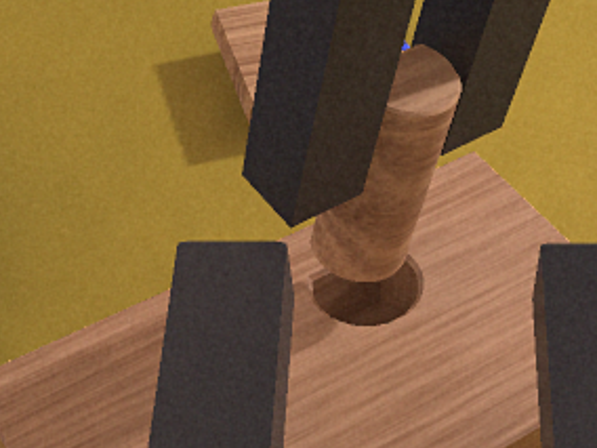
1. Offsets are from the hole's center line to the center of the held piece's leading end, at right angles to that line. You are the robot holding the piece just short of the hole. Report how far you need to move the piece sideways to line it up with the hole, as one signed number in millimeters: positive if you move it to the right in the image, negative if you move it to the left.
+1.1 mm
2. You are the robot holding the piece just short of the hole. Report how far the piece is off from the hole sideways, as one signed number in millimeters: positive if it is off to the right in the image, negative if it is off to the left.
-1.1 mm
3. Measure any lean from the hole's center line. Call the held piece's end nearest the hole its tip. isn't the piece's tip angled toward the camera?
no
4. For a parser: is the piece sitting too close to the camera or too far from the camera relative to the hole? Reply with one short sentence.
It is too close to the camera.
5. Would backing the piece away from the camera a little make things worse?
No
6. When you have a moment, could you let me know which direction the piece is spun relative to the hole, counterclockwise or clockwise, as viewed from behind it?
Counterclockwise
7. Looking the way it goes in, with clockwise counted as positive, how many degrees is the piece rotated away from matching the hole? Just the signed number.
-7
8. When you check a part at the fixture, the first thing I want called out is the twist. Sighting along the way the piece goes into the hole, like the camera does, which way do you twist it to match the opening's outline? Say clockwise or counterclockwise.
clockwise
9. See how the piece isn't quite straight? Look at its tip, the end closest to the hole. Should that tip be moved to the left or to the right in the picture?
Right
